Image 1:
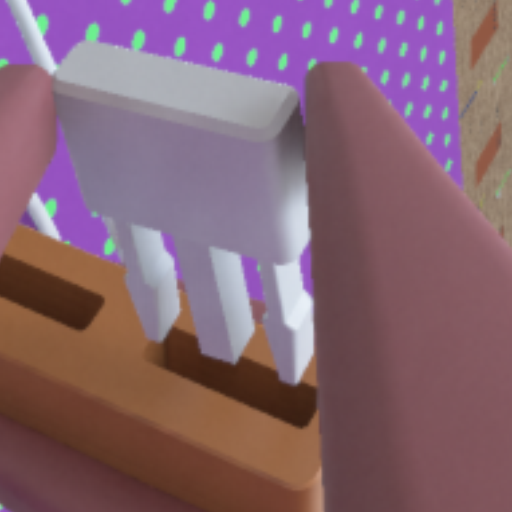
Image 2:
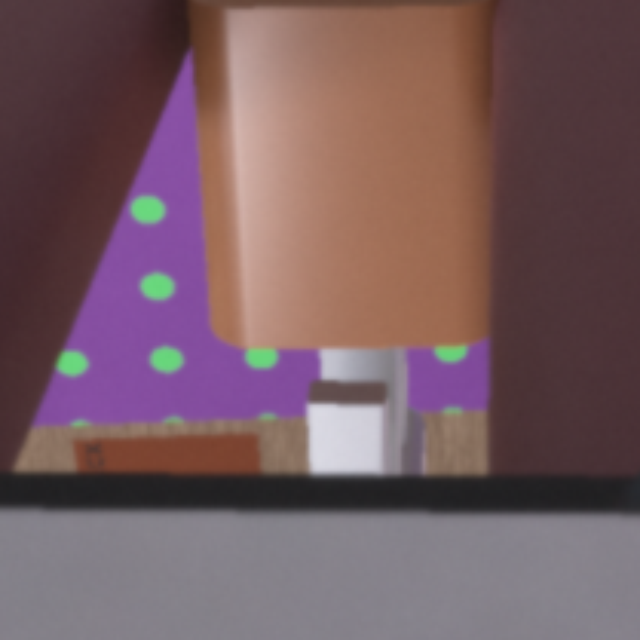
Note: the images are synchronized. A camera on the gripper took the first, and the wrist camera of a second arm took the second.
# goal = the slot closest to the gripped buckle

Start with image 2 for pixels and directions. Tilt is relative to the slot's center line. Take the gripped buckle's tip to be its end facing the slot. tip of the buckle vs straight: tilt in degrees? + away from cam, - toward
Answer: -7°

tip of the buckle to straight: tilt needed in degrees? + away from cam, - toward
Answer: +7°

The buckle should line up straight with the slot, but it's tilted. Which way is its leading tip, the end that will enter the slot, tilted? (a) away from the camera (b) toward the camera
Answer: b
